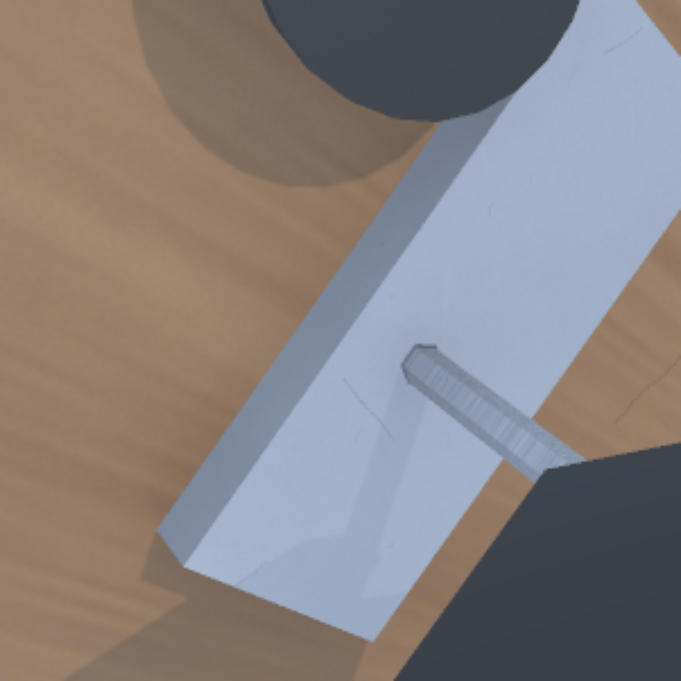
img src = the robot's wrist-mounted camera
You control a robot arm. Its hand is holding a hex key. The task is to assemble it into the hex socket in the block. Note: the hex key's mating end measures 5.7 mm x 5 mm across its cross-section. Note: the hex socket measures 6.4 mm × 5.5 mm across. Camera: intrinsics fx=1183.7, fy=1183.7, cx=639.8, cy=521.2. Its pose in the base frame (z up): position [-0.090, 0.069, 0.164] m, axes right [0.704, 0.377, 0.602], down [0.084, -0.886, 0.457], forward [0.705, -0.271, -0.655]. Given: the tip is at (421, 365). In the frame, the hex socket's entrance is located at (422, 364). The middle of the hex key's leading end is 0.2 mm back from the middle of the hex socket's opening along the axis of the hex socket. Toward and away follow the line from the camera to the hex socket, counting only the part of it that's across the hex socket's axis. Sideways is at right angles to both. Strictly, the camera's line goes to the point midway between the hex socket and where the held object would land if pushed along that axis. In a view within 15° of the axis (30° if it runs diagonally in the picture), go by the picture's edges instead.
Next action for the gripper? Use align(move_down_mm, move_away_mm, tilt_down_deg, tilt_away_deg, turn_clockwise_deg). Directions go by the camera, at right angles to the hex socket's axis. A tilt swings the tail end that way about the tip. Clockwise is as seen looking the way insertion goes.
align(-0.1, 0.1, 0, 0, 0)

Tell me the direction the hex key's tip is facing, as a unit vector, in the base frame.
[0.00, 0.00, -1.00]

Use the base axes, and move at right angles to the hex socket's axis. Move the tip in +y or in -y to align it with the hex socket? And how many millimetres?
0 mm

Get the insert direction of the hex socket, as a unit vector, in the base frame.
[0.00, 0.00, -1.00]

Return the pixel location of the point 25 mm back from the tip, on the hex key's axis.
(524, 444)

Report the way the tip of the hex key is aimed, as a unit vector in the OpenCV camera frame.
[-0.60, -0.46, 0.65]

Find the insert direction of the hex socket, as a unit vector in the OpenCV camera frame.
[-0.60, -0.46, 0.66]

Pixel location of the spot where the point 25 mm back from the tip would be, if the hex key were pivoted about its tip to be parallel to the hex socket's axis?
(523, 443)

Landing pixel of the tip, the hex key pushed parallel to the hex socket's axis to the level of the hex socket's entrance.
(421, 364)
